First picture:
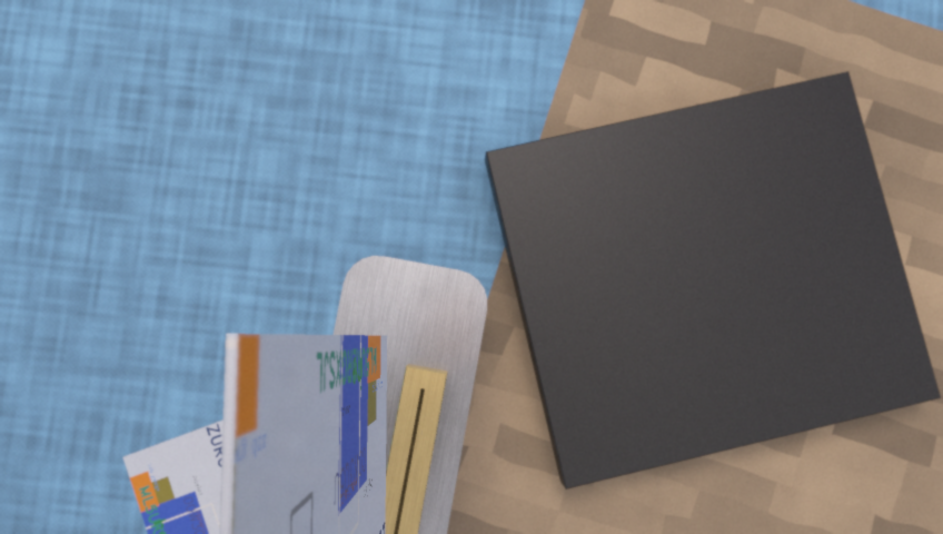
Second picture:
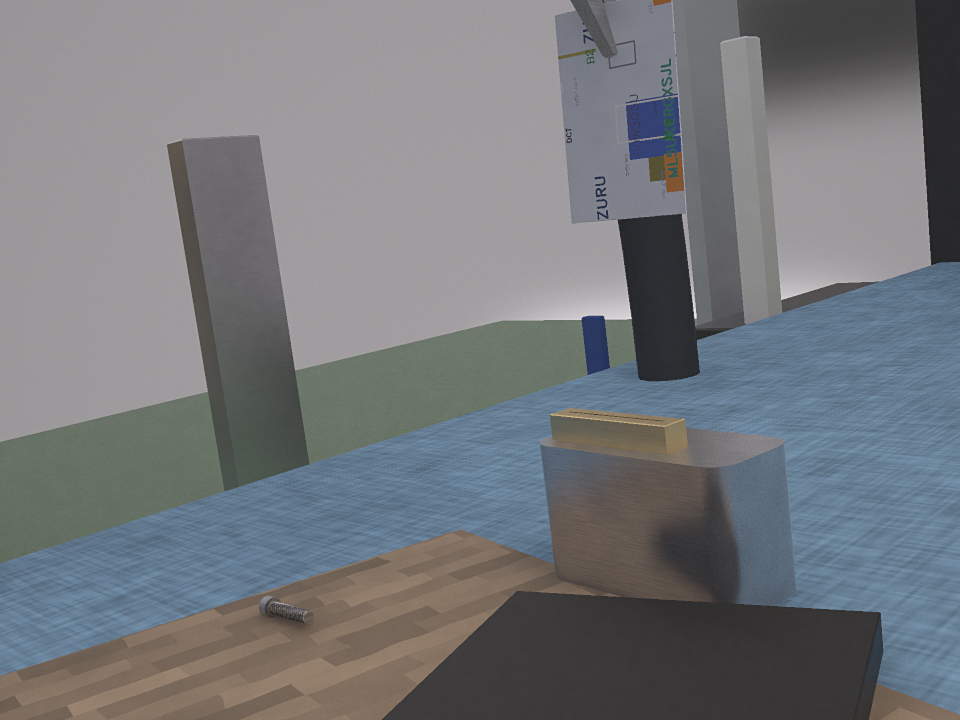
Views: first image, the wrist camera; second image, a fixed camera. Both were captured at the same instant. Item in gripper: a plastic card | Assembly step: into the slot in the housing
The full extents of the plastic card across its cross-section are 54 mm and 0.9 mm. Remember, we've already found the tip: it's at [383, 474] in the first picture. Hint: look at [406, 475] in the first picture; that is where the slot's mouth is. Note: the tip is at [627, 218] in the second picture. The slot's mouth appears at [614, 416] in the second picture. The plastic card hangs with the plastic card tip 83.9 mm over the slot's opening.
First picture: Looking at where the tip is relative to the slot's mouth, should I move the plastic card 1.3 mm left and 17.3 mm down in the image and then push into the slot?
Not yet. Swing the plastic card's back end 2 degrees right, pivoting on its tip. Turn it 10 degrees clockwise, as seen from its back end. Then make that move, and guide it straight in.
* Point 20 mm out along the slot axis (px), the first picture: [401, 490]
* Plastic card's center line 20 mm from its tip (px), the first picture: [366, 498]
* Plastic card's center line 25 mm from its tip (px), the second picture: [622, 156]
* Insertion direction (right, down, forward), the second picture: [0.12, 0.98, 0.15]
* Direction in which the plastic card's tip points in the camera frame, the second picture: [0.09, 0.99, 0.13]
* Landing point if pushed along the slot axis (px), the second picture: [647, 418]
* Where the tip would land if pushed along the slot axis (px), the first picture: [411, 419]
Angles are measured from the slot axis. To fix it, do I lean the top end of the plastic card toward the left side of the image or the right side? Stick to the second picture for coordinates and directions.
Left side
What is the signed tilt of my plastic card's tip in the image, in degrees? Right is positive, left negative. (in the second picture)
-2°
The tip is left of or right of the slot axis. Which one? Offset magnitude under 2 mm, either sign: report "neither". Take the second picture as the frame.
Right
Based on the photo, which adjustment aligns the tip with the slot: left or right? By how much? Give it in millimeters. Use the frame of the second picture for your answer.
14.0 mm left
